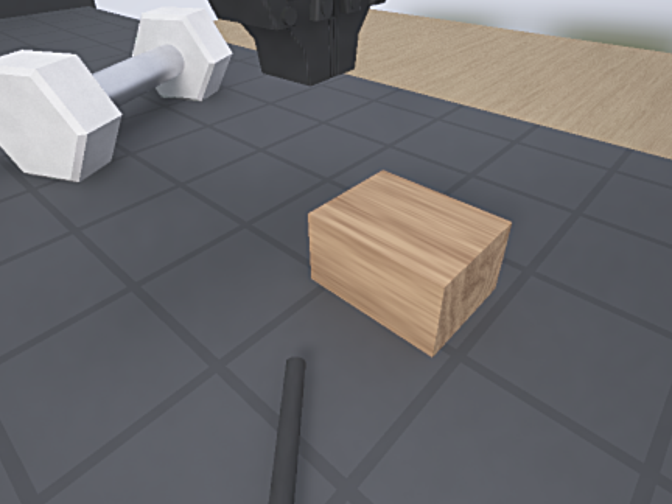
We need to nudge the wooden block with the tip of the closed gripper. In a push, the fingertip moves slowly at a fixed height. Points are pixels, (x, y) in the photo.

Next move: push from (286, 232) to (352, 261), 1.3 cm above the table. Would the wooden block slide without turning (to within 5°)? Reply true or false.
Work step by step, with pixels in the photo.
In the photo, it goes mostly right.
The center of mass is at (404, 252). Projected to the push's height, it's at (404, 258).
The push's line passes below the center of mass.
Pushing right, below the center of mass, turns it counterclockwise.
Answer: false
